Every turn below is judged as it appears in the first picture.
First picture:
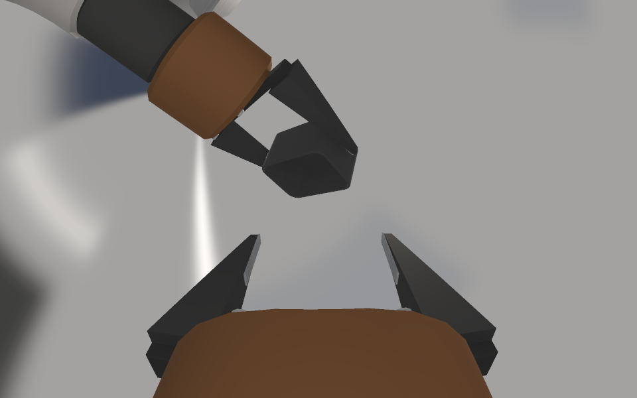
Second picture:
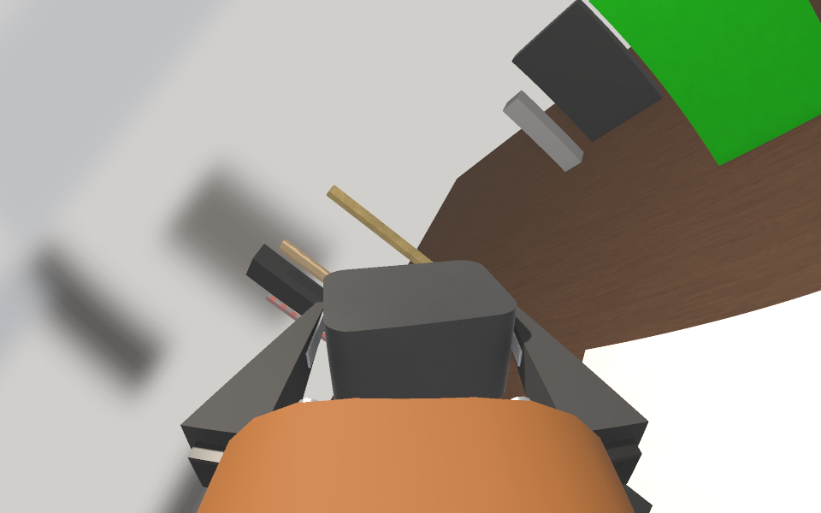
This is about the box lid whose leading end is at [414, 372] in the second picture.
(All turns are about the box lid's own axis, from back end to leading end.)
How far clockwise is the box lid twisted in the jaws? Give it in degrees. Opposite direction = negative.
+11.4
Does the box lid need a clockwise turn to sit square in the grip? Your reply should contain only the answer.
No
